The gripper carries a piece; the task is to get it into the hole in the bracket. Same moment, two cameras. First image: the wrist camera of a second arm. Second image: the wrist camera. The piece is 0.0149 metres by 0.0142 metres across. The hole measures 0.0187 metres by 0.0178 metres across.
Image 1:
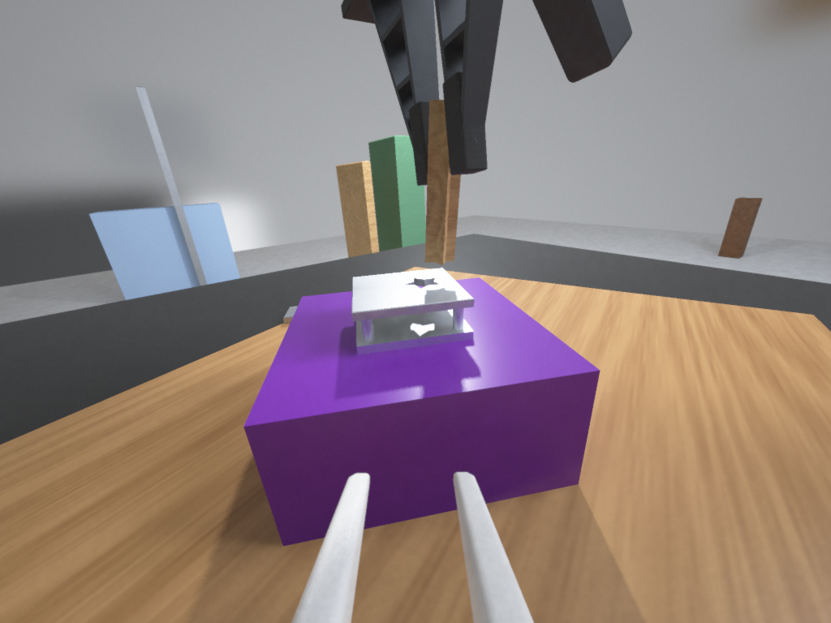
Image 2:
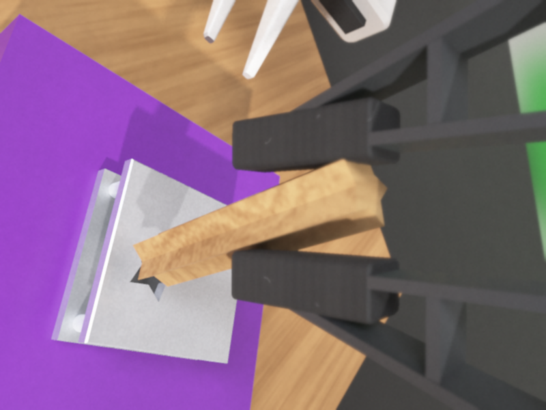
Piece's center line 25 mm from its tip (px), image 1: (441, 207)
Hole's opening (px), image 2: (156, 269)
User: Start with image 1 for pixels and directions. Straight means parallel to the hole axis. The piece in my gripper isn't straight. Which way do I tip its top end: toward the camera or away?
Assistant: Away from the camera.
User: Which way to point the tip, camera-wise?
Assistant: Toward the camera.
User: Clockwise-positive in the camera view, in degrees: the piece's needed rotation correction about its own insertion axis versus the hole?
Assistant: 20°
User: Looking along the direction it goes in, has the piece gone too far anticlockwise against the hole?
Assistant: Yes
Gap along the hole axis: 10.8 mm
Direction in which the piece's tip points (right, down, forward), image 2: [-0.74, 0.27, 0.62]
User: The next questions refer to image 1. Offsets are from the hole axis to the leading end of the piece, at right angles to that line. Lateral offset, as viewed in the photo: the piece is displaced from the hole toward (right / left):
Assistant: Right
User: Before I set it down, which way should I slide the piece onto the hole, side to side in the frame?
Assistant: Left
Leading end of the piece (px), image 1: (438, 259)
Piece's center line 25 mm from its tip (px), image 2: (217, 239)
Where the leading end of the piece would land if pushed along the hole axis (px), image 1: (439, 280)
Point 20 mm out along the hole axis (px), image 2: (201, 265)
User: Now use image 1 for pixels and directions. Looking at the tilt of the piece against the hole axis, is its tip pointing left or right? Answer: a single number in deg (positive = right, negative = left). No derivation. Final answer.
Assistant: -4
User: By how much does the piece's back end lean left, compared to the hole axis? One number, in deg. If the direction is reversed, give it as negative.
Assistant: -4
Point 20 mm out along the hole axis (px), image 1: (421, 242)
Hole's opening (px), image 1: (423, 282)
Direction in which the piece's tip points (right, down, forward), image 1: [-0.01, 0.87, 0.49]
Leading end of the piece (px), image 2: (155, 260)
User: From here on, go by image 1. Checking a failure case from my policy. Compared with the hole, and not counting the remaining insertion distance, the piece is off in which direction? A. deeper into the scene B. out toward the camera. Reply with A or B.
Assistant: A
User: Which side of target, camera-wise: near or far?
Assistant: Far.
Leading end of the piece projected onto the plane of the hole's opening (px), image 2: (133, 262)
